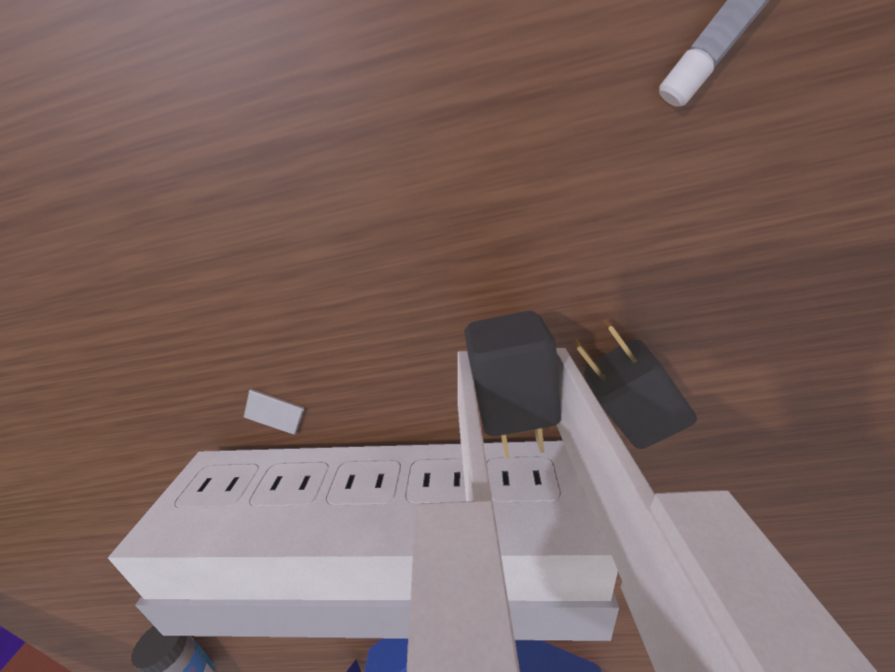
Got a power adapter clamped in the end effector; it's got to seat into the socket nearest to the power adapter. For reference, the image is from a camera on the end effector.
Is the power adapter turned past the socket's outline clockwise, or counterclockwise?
counterclockwise
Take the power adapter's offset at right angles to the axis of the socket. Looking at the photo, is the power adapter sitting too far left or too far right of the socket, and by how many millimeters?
Too far right, 0.7 mm
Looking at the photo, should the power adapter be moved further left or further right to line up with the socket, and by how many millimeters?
Further left, 0.7 mm
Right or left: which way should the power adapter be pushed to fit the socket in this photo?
It should be pushed to the left.
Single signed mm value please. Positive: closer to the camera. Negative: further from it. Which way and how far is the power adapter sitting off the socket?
4.5
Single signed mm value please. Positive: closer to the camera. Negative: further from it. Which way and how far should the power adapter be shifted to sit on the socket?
-4.5
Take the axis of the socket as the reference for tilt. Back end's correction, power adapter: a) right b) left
a
